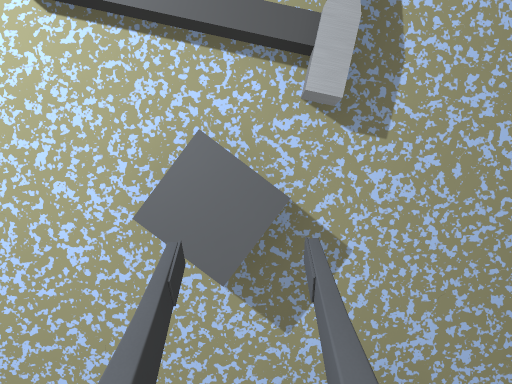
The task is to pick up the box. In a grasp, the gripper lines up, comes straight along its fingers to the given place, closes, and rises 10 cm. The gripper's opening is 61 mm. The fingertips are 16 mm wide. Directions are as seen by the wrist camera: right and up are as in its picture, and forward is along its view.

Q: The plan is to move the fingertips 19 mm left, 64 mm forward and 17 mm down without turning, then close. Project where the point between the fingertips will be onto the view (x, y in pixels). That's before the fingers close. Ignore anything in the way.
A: (219, 260)

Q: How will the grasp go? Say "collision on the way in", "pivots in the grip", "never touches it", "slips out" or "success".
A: slips out
